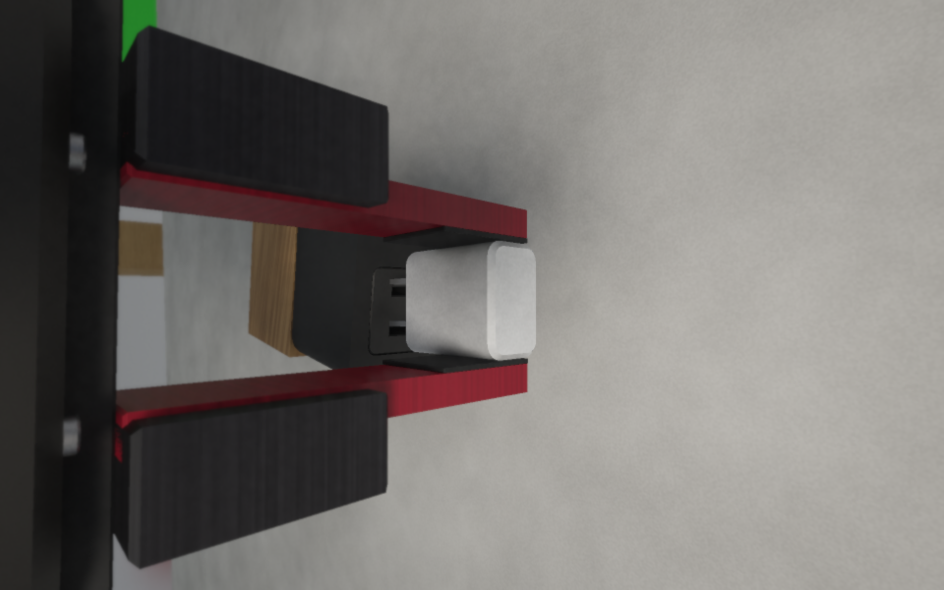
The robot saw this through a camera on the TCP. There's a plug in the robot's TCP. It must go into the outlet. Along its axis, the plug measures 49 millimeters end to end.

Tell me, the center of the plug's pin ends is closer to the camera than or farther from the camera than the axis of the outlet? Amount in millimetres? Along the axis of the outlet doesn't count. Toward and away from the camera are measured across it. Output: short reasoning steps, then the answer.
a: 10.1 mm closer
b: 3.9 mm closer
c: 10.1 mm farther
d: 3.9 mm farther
Leading end at [397, 302], outlet at [401, 311]
Gap along the axis ≈ 2.5 mm
Pushed straight in, it lands at [393, 301]
Its miss has a component of 10.4 px closer to the camera
Scale that way ≈ 2.66 px/mm
Offset = 10.4 / 2.66 = 3.9 mm
=> b

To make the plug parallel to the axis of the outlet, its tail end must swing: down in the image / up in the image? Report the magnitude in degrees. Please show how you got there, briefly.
Leading end at [397, 302]
30 mm back along its center line: [462, 301]
If it were straight, that would be at [458, 318]
The difference has a component of 17.3 px up in the image
At about 3.75 px/mm, that's 17.3 / 3.75 = 4.6 mm
Its tail end leans asin(4.6 / 30) = 9° that way, so its leading end points down in the image
=> down, 9°

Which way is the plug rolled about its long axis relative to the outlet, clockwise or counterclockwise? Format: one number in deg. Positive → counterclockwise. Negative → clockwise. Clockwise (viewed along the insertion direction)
-1

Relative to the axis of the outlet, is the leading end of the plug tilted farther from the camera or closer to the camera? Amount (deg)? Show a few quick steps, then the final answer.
Leading end at [397, 302]
30 mm back along its center line: [462, 301]
If it were straight, that would be at [458, 318]
The difference has a component of 0.9 px farther from the camera
At about 2.85 px/mm, that's 0.9 / 2.85 = 0.3 mm
Its tail end leans asin(0.3 / 30) = 1° that way, so its leading end points closer to the camera
=> closer, 1°

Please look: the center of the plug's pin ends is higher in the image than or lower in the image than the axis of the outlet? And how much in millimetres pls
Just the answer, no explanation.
higher, 2.3 mm

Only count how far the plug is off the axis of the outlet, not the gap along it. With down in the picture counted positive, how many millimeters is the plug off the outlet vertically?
-2.3 mm

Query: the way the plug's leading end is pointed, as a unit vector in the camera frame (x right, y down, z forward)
[-0.70, 0.02, 0.71]

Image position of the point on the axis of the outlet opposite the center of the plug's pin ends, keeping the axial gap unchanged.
[405, 312]
